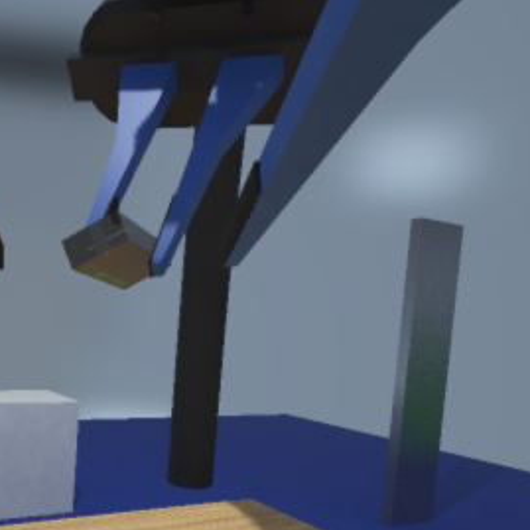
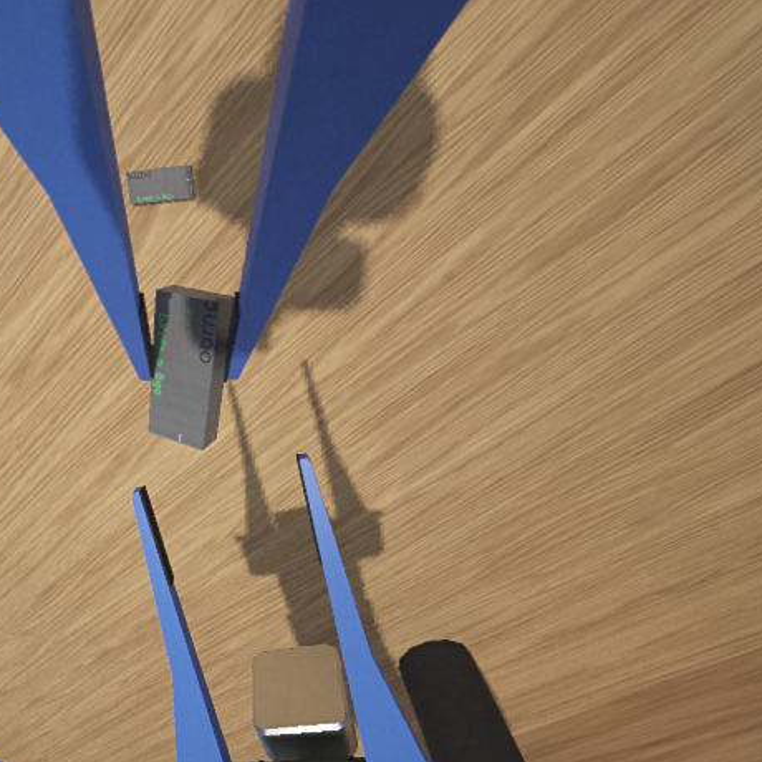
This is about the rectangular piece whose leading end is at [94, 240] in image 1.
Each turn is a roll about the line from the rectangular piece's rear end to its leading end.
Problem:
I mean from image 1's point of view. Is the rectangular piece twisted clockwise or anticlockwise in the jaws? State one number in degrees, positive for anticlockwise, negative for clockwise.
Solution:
29
